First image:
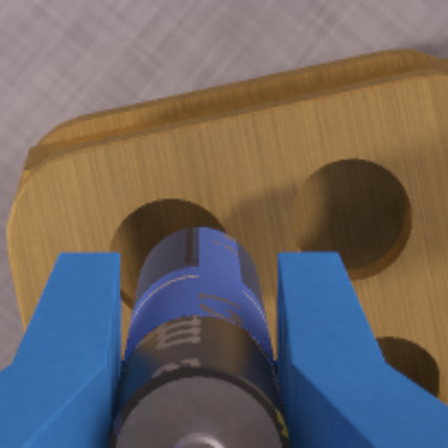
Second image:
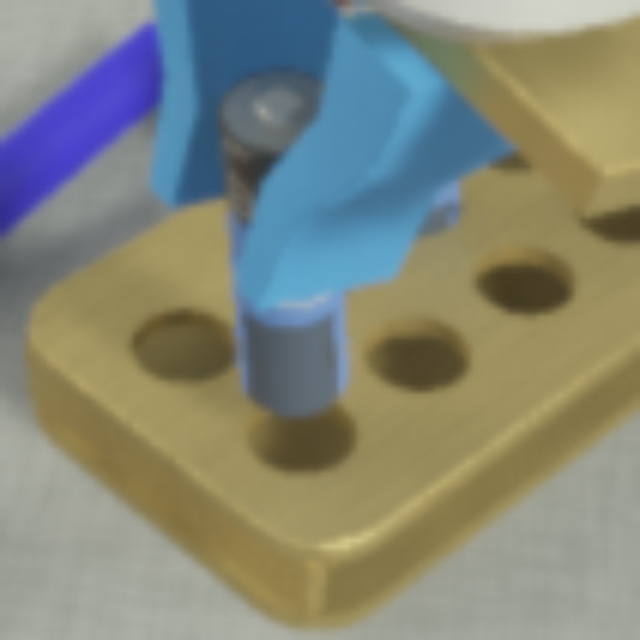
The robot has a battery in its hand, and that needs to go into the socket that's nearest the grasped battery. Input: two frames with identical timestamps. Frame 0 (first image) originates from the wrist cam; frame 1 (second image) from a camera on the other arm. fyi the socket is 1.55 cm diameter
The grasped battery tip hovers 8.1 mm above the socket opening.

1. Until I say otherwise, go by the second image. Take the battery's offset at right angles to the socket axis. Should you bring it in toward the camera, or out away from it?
In toward the camera
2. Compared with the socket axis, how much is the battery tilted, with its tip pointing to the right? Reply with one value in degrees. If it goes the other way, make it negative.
4
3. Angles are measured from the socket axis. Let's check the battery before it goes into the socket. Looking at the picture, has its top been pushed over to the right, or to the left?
Left
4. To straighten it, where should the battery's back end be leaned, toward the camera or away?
It should be leaned away from the camera.
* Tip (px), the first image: (198, 288)
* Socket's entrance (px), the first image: (170, 260)
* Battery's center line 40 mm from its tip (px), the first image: (198, 416)
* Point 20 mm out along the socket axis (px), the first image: (177, 330)
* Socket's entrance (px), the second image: (301, 433)
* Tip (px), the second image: (293, 376)
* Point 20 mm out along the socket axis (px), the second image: (307, 325)
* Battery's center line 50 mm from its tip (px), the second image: (278, 110)
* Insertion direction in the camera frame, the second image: [-0.04, 0.71, 0.71]
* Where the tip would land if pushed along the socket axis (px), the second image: (291, 418)
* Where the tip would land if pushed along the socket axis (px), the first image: (194, 262)
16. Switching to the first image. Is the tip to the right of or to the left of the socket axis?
Right
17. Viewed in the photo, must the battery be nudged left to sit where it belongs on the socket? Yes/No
Yes
